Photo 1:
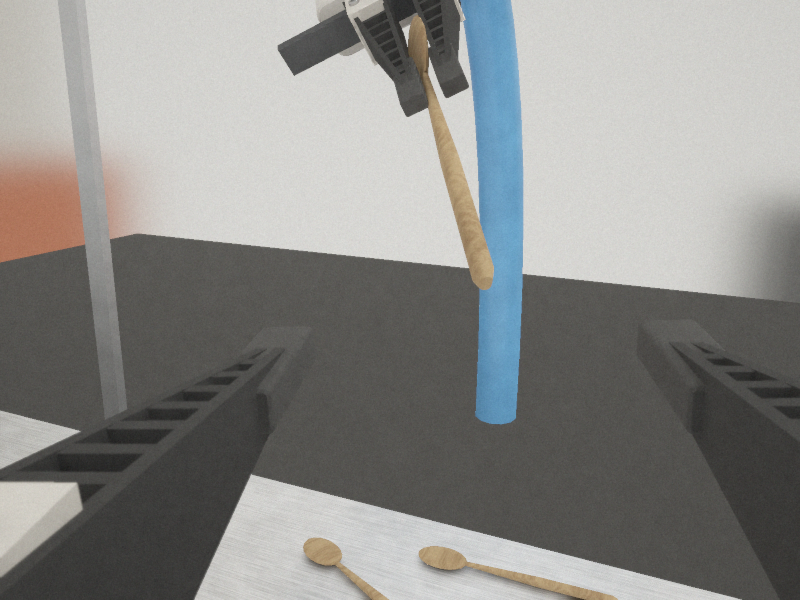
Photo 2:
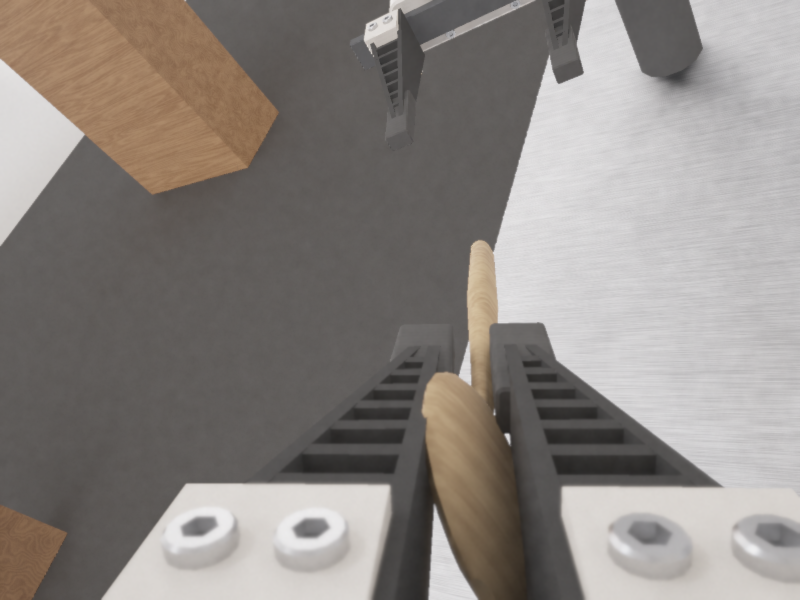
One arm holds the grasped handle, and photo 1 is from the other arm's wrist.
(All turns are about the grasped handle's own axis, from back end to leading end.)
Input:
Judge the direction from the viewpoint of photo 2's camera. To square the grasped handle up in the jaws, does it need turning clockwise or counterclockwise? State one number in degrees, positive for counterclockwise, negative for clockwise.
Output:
-30
